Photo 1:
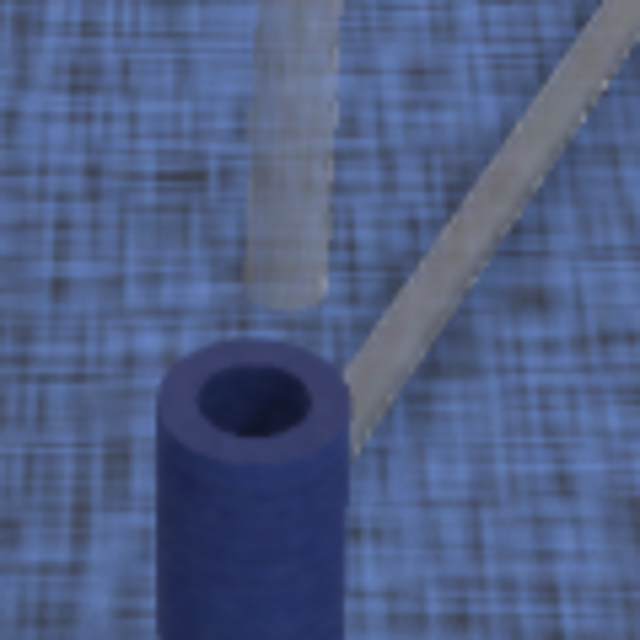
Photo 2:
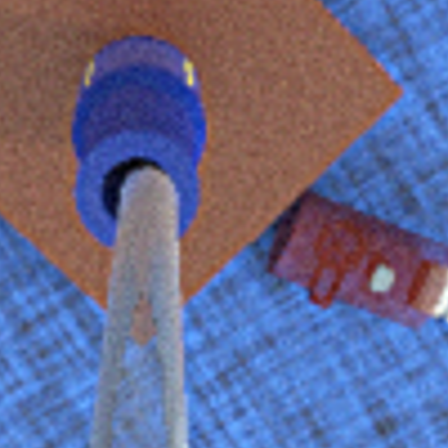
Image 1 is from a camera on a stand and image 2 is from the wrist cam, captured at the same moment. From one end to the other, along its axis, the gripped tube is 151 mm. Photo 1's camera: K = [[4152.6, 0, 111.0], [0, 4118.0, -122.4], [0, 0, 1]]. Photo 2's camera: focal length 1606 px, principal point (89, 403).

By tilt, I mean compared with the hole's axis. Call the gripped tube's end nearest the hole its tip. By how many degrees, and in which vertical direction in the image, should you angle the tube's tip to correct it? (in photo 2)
2.7° up
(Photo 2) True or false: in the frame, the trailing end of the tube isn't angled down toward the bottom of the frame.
True
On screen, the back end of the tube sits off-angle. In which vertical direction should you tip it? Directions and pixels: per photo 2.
Down
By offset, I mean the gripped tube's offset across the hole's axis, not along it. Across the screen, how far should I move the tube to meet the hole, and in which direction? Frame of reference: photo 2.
1.4 mm to the left
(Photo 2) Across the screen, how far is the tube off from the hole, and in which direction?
1.4 mm to the right
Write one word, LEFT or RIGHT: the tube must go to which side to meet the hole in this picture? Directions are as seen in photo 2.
LEFT
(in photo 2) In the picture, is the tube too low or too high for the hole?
It's too high in the picture.
